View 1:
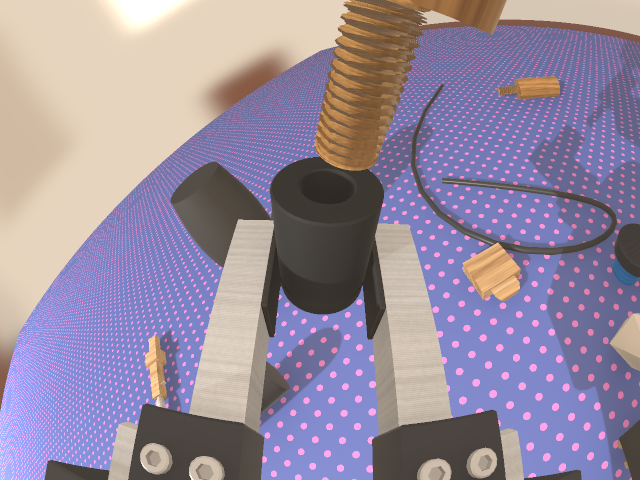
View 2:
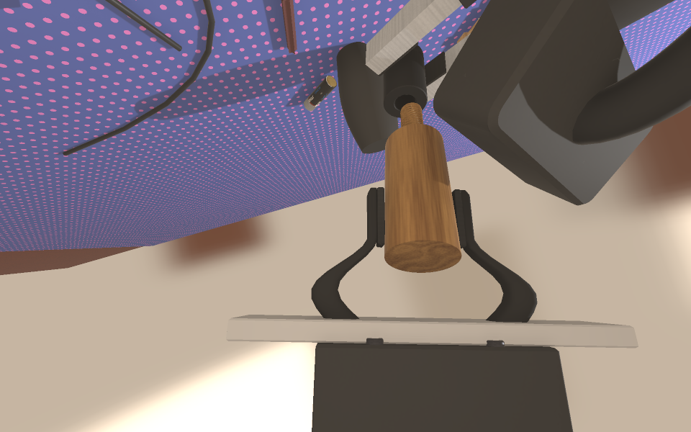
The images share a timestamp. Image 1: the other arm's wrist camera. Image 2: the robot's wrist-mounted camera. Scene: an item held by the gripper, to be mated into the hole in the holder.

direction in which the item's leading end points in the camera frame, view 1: [-0.14, 0.58, 0.80]
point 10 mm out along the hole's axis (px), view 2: (405,119)
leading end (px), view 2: (411,111)
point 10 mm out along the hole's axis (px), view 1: (329,136)
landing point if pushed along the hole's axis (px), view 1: (341,201)
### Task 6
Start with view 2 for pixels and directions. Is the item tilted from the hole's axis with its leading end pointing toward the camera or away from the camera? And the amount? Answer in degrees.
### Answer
away, 10.7°
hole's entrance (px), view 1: (327,184)
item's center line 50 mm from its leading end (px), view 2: (417,196)
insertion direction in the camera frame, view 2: [0.04, -0.92, 0.39]
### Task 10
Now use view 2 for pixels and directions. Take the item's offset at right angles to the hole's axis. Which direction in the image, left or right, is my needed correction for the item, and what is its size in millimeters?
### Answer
Left, 2.5 mm
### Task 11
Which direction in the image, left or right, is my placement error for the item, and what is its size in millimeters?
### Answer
Right, 2.5 mm
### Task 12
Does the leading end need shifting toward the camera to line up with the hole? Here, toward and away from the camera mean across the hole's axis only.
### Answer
no
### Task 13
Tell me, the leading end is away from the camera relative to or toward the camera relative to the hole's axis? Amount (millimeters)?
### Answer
toward, 4.7 mm
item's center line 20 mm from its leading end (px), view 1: (382,22)
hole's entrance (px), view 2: (405,103)
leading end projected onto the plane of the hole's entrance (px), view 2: (410,95)
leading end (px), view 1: (345,151)
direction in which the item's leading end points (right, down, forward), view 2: [0.08, -0.83, 0.55]
